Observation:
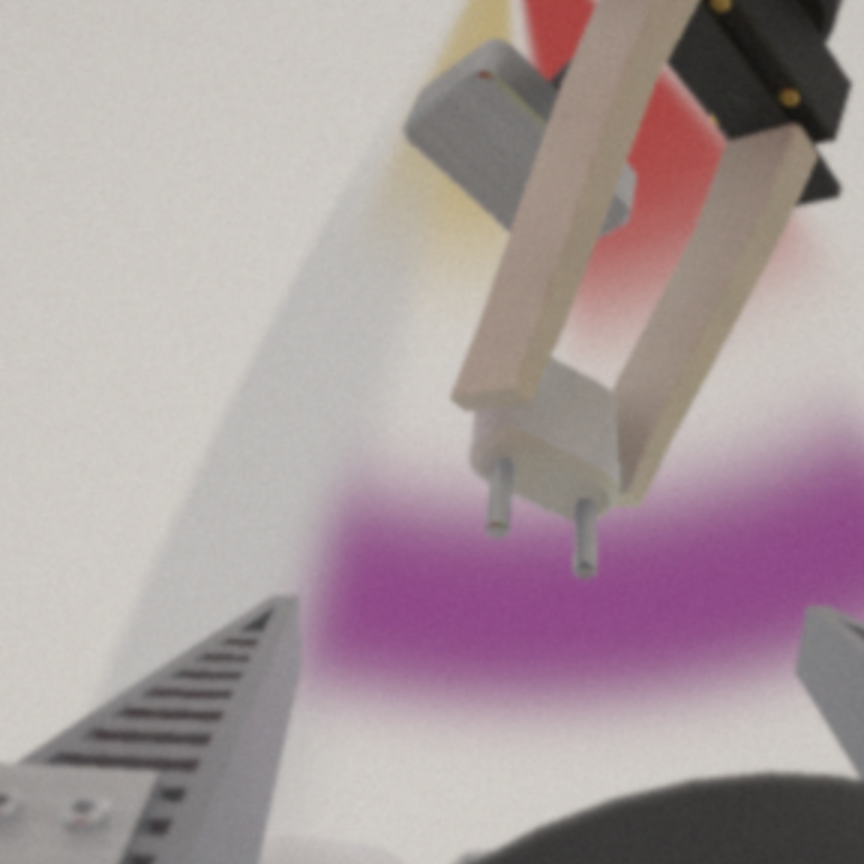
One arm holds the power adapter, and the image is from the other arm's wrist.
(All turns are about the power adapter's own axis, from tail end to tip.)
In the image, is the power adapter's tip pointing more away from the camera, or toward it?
Toward

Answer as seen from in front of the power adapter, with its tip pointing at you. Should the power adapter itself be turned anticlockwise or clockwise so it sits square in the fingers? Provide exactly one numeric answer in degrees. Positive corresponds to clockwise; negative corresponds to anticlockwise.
19

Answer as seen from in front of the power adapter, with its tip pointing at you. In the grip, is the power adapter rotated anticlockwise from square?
Yes
